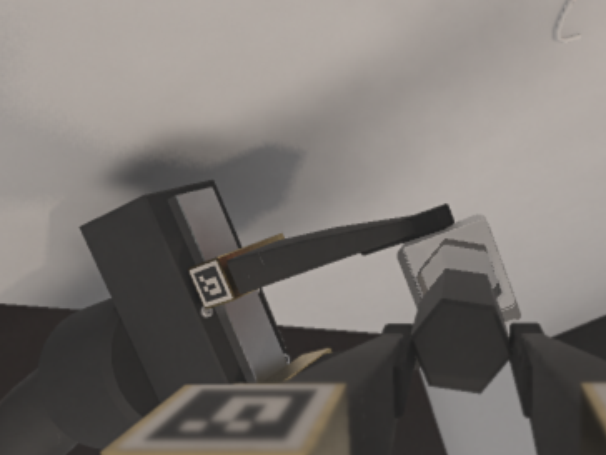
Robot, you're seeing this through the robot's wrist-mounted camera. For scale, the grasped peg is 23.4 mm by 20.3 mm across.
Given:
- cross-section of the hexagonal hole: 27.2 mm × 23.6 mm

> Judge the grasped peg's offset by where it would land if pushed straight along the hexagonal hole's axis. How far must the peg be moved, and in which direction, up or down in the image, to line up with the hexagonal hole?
2.5 mm up
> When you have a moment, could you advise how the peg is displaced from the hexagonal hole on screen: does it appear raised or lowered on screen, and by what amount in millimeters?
Lowered, 2.5 mm
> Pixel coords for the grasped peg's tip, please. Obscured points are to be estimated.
(461, 305)
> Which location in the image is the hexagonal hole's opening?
(459, 285)
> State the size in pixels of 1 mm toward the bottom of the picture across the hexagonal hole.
3.2
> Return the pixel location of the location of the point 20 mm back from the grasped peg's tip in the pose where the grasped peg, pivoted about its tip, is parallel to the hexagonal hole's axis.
(461, 322)
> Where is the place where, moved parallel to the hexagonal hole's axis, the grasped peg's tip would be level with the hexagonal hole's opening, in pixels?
(460, 293)
